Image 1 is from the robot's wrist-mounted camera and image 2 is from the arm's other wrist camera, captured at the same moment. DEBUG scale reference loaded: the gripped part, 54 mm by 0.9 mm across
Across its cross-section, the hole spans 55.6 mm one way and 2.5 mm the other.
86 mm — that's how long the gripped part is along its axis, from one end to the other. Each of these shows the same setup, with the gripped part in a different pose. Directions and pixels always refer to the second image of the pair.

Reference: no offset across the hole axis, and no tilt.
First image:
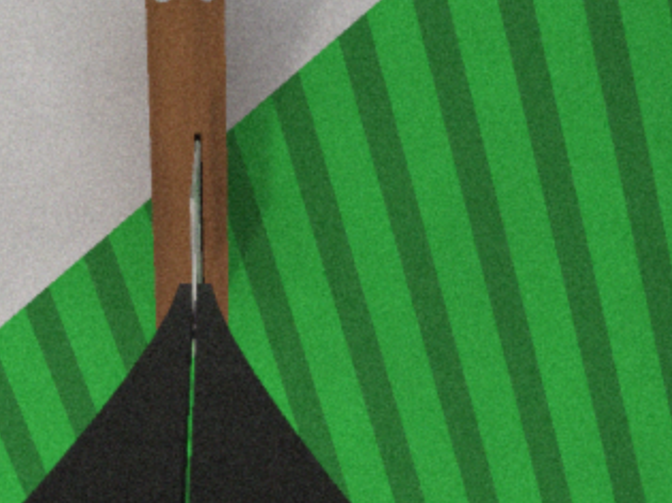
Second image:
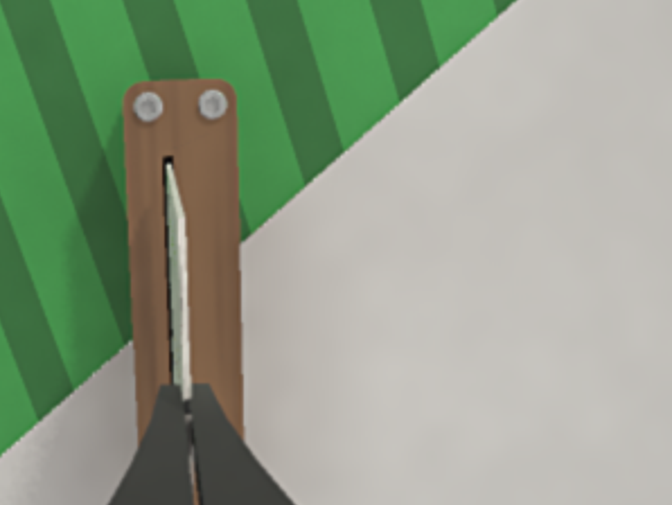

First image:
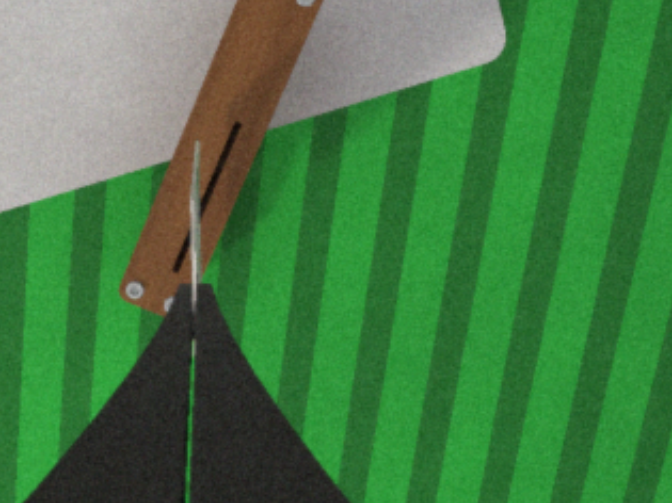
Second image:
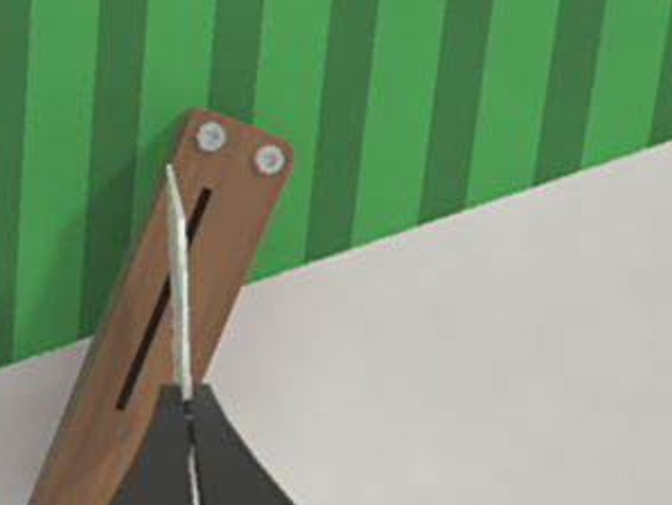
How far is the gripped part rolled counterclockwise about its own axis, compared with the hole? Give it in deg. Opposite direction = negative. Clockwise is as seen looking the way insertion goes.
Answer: 24

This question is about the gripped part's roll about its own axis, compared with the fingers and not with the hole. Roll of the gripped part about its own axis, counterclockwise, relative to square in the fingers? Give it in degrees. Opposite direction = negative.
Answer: 0

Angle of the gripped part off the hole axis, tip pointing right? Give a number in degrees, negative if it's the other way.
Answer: 2

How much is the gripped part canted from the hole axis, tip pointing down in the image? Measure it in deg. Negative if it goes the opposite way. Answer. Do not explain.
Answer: 0

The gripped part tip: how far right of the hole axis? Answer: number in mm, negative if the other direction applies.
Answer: 1.6

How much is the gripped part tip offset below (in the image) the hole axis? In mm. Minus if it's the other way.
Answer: -5.4

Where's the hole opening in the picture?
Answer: [162, 301]

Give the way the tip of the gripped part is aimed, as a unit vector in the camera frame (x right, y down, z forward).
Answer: [0.00, -0.19, 0.98]

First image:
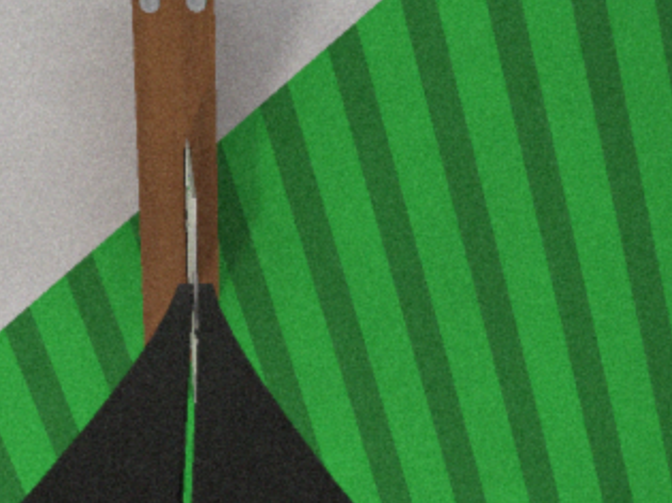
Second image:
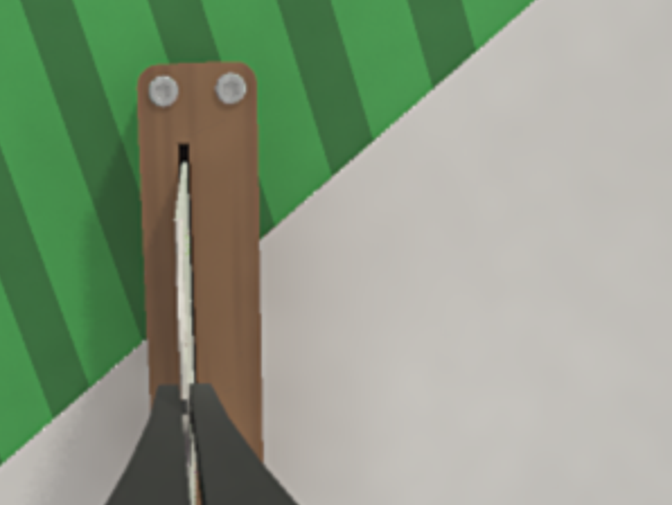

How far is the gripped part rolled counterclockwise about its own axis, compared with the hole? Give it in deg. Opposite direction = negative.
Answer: 0

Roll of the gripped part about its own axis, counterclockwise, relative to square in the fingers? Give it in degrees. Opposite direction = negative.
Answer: 0

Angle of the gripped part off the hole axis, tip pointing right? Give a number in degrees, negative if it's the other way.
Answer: 0

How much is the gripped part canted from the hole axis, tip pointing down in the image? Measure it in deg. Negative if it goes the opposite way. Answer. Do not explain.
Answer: 0

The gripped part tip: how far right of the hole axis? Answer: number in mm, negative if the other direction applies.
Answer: 0.2

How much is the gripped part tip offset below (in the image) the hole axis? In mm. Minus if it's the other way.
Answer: 3.3

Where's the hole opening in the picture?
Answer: [187, 272]

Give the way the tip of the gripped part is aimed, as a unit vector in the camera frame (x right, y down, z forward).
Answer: [0.04, -0.20, 0.98]

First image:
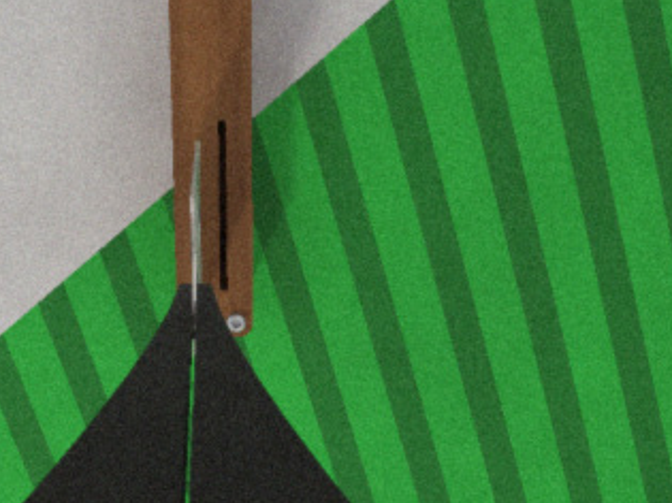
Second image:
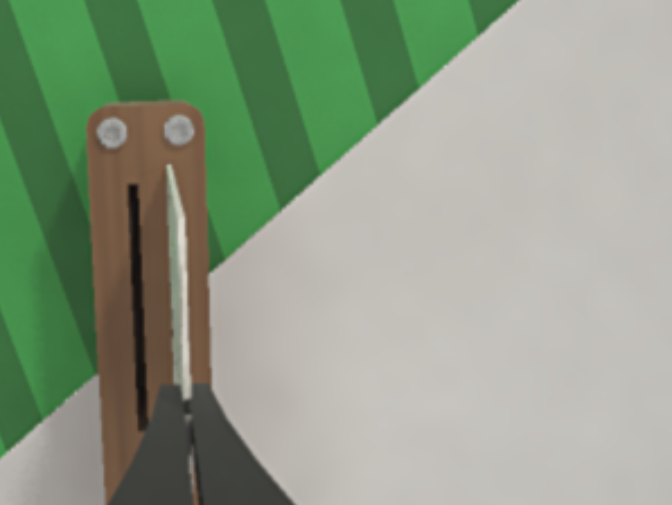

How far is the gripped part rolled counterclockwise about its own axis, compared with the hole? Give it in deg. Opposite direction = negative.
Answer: 0

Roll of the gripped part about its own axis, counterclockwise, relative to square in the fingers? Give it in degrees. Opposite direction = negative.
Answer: 0

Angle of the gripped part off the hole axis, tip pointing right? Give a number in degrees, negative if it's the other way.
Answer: 0

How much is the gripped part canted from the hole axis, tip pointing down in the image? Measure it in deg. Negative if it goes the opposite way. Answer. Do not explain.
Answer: 0

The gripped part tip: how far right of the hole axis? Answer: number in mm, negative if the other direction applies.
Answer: 7.5

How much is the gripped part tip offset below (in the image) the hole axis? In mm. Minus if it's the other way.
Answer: -5.1

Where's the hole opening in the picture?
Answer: [138, 310]

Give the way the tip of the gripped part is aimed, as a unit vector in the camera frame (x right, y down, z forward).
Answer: [0.00, -0.19, 0.98]

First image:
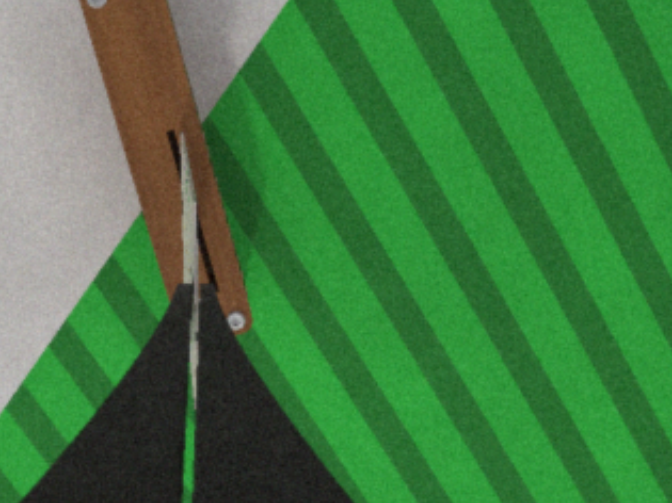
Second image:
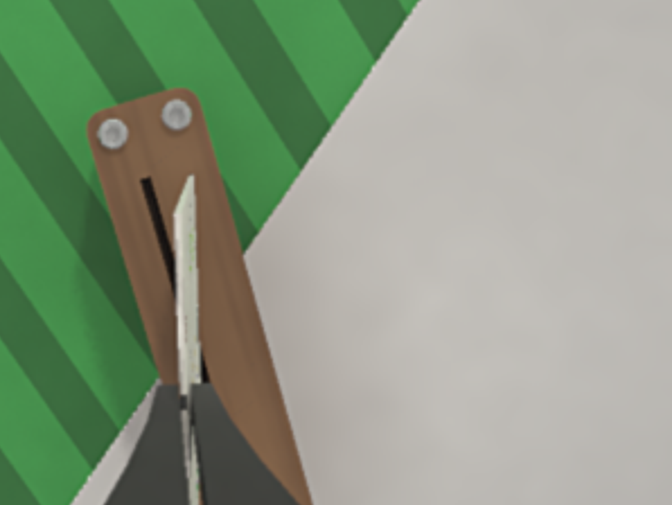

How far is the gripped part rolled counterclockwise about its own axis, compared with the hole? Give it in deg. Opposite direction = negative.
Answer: -14

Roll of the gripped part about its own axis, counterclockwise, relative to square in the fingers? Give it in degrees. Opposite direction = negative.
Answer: 0

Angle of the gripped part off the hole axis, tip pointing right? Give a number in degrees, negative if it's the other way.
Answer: 2

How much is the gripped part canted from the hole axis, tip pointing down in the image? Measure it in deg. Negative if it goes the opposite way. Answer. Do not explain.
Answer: 1

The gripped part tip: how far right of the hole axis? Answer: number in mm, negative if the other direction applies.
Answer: 3.1

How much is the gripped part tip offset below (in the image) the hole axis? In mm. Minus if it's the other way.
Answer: -0.5

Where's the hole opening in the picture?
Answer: [181, 300]

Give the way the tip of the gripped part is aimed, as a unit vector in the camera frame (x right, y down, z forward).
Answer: [0.06, -0.16, 0.99]

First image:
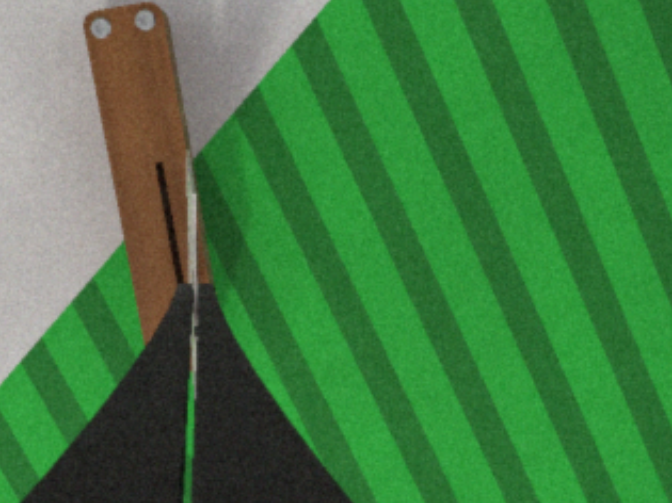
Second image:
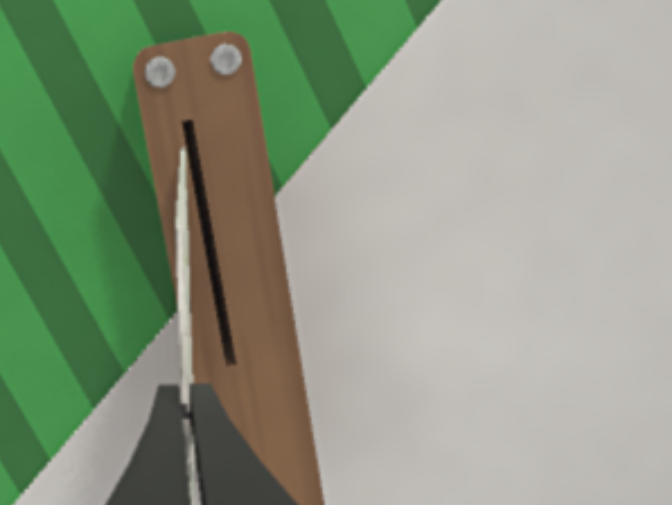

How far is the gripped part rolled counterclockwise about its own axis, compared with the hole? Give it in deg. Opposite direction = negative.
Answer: -9

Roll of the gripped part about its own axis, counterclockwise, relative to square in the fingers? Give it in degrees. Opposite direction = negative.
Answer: 0

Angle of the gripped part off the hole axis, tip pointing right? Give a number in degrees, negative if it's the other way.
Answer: 3

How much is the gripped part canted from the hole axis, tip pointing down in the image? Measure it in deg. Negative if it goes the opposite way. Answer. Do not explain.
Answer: -1

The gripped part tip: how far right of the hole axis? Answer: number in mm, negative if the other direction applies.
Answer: -5.1

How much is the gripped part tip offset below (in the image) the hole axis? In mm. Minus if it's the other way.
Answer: 5.2

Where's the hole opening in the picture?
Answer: [209, 246]

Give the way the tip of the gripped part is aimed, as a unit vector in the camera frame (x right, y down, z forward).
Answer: [0.04, -0.24, 0.97]
